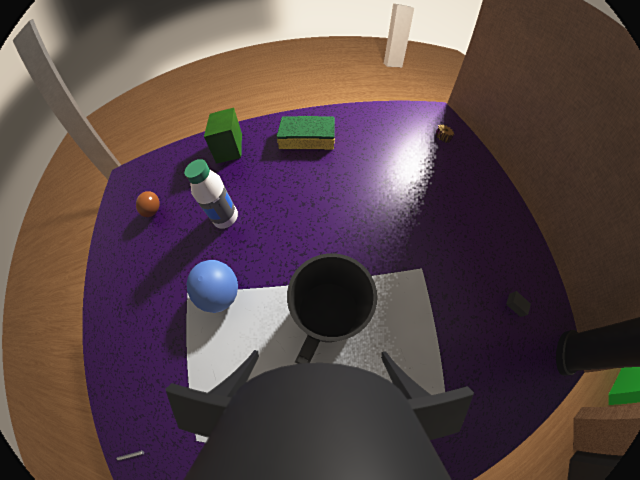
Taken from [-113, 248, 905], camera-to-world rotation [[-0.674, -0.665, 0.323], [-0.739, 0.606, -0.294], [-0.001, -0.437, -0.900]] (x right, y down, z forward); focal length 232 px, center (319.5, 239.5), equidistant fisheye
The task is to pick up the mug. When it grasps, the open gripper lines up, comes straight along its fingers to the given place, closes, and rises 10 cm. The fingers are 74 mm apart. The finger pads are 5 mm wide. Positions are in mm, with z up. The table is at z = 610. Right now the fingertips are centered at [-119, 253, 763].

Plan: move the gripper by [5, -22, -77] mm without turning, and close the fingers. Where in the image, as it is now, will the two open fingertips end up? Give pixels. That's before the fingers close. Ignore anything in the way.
[294, 332] and [373, 332]

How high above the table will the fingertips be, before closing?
76 mm

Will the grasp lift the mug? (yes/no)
yes
